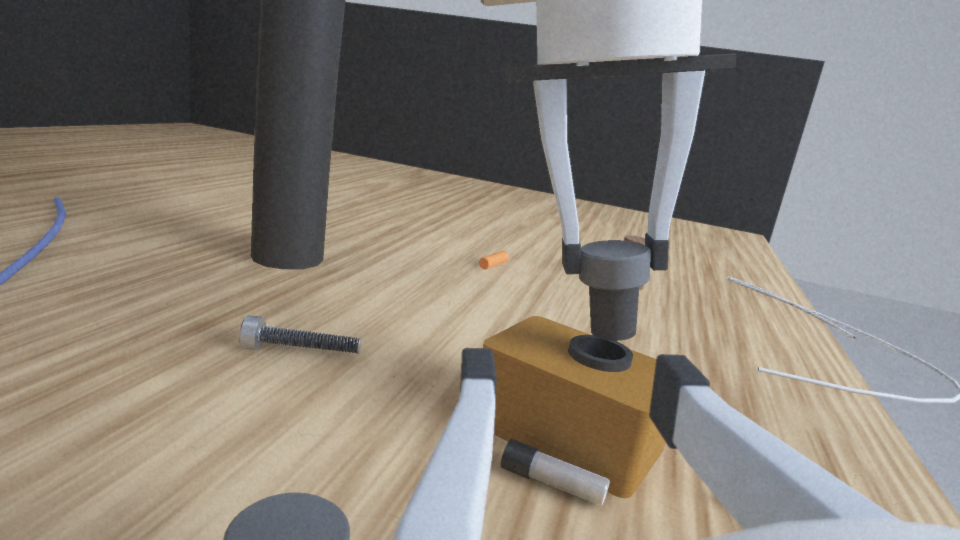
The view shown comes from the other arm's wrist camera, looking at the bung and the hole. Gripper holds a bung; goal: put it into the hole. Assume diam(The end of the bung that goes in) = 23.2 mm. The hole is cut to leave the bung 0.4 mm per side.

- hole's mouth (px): (601, 348)
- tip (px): (613, 331)
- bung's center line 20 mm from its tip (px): (613, 292)
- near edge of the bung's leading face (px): (611, 340)
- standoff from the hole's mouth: 9.0 mm
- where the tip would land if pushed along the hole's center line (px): (609, 348)
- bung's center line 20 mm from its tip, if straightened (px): (622, 293)
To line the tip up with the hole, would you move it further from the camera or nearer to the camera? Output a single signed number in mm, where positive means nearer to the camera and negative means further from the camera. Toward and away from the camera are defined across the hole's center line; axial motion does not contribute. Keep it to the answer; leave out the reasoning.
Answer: 2.4
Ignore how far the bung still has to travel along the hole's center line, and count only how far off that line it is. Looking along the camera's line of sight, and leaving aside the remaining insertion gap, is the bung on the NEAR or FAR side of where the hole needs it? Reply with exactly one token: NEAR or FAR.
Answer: FAR
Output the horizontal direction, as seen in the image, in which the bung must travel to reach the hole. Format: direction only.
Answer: left
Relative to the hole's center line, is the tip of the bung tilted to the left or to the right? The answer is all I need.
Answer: right
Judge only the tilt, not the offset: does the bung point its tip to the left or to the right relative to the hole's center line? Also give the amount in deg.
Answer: right, 11 deg
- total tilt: 11 deg
